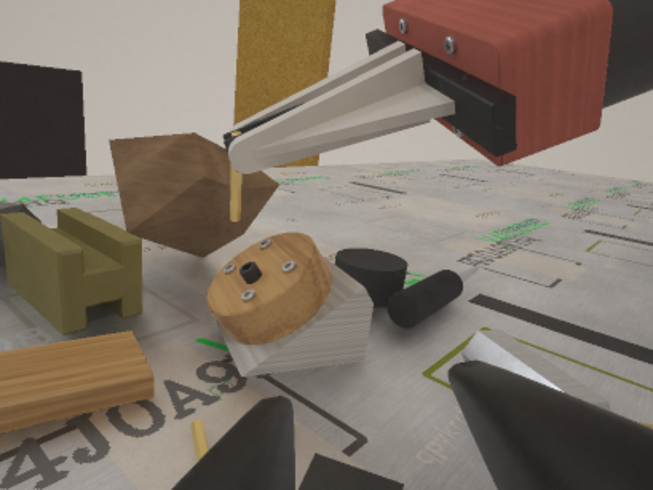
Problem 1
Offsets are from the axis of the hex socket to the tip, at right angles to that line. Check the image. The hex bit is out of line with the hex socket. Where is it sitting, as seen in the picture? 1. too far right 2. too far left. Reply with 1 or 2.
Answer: 1

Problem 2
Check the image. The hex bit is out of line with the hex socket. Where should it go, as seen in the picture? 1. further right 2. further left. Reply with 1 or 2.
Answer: 2

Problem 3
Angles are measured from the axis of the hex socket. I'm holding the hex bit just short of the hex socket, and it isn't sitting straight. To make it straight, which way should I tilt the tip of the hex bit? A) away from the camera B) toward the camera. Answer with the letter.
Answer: B

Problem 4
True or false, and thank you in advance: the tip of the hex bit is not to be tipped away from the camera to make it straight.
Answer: True

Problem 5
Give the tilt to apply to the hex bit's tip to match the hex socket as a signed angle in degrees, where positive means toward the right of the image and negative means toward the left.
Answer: +29°

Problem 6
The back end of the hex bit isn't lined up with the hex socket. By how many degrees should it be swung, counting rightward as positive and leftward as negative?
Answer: -29°

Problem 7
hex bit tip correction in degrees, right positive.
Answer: 29
